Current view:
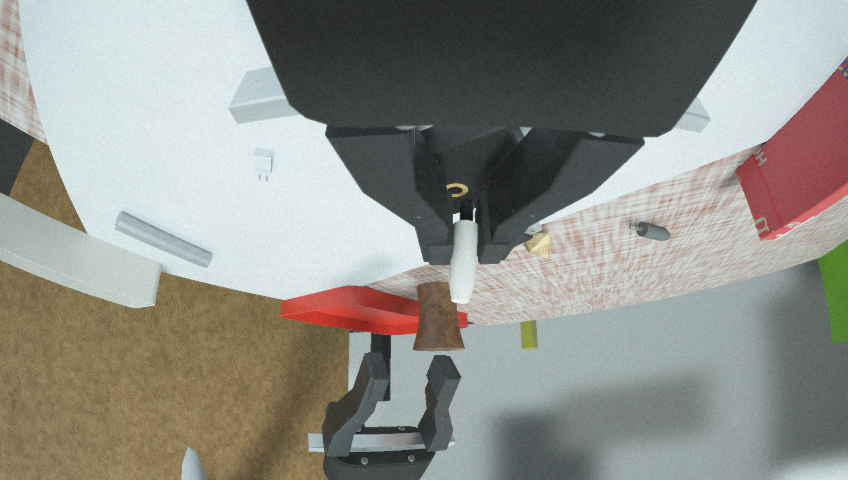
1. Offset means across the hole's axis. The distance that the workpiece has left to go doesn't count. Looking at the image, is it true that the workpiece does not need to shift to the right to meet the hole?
Yes

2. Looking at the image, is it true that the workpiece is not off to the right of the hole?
No

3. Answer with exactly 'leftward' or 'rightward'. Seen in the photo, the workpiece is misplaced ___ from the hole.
rightward

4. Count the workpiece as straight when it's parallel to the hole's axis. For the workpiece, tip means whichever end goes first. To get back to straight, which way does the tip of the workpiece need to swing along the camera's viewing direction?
Toward the camera

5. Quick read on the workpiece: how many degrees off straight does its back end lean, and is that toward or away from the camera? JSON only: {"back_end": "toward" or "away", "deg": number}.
{"back_end": "toward", "deg": 2}

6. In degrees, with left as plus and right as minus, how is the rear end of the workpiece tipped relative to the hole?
+7°
